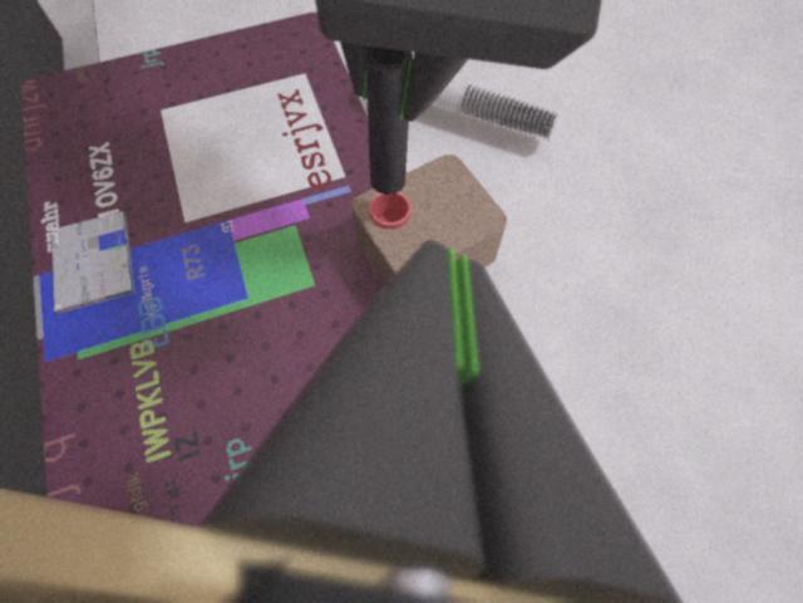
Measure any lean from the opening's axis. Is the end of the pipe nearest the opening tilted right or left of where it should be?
left
